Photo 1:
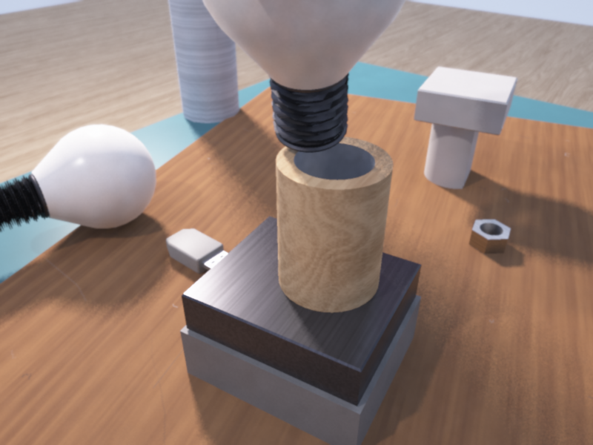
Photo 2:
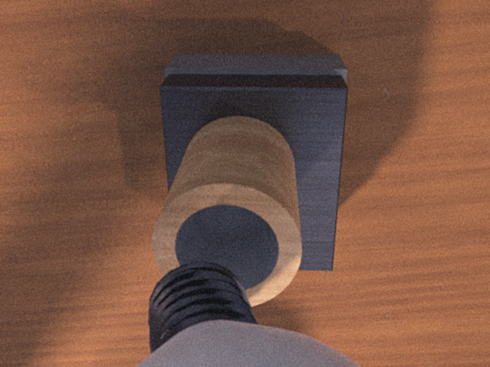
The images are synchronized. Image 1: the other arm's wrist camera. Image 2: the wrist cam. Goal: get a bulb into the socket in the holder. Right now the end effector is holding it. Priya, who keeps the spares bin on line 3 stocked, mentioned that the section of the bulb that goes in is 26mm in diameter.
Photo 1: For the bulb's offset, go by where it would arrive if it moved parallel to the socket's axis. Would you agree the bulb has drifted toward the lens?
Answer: No
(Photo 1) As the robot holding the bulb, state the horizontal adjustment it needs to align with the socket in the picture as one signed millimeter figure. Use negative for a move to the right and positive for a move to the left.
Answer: -8.4 mm
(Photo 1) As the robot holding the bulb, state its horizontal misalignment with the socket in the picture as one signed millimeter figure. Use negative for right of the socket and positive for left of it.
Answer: +8.4 mm
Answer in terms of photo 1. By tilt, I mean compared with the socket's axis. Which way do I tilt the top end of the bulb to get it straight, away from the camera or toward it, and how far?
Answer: Away from the camera, 16 degrees
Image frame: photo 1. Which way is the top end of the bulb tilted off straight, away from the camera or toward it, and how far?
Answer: Toward the camera, 16 degrees
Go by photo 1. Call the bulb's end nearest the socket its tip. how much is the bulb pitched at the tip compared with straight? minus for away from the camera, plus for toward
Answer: -16°
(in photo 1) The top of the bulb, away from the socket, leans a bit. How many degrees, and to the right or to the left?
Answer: 2° to the left
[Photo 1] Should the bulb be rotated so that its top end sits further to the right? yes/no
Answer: yes
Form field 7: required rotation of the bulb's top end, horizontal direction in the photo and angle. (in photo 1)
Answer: Right, 2°
